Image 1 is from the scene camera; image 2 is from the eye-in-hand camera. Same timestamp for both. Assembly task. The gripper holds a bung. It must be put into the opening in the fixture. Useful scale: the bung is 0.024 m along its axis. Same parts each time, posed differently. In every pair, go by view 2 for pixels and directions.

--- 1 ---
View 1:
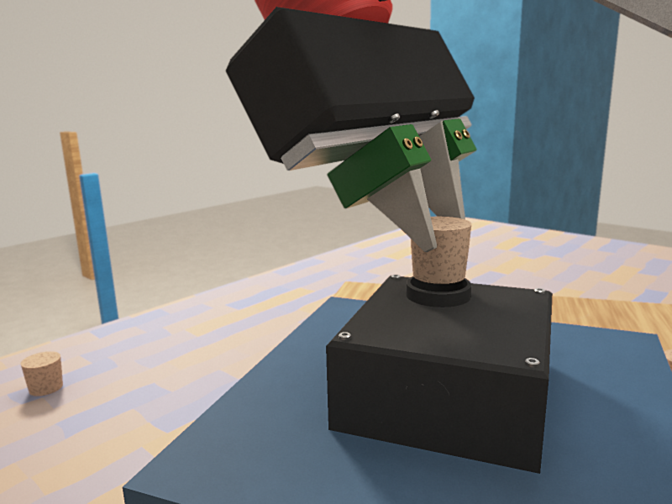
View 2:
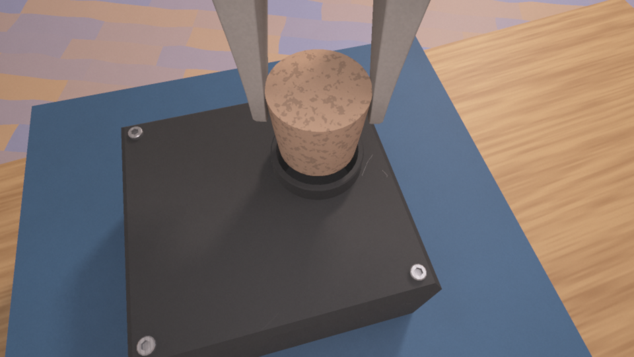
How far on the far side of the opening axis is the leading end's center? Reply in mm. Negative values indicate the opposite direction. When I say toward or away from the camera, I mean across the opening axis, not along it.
0.0

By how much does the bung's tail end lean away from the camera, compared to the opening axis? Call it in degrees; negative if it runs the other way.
0.0

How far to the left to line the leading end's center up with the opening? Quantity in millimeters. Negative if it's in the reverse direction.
0.0
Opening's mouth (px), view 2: x=317, y=148
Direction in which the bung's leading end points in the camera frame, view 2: [-0.01, 0.48, 0.88]
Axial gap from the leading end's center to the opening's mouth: 3.4 mm

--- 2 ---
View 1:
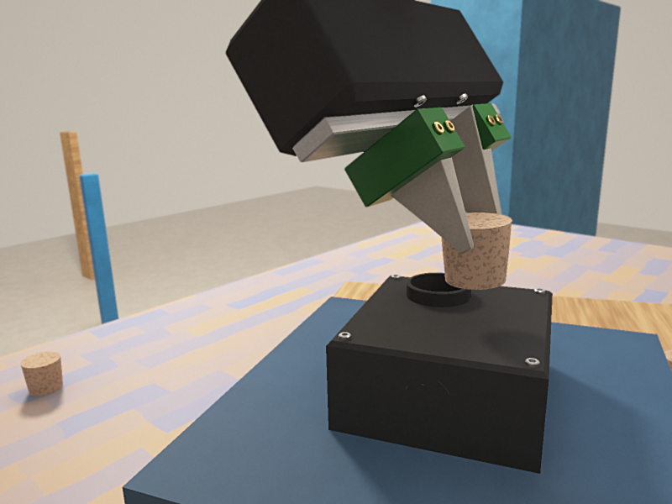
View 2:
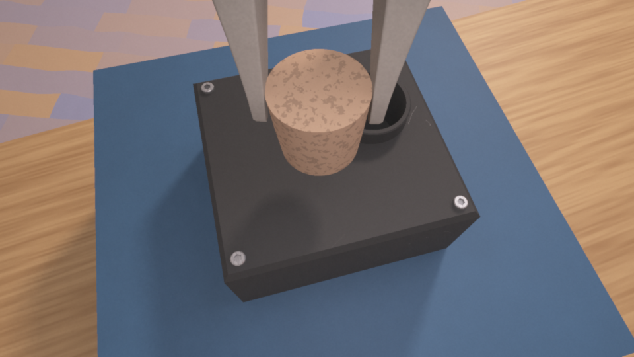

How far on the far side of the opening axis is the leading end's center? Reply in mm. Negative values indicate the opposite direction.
-26.5

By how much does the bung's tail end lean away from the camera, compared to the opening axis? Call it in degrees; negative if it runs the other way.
1.6

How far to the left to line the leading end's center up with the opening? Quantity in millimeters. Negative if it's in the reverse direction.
-14.4
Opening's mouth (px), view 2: x=370, y=99
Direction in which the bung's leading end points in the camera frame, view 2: [0.02, 0.47, 0.88]
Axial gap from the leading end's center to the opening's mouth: 11.0 mm
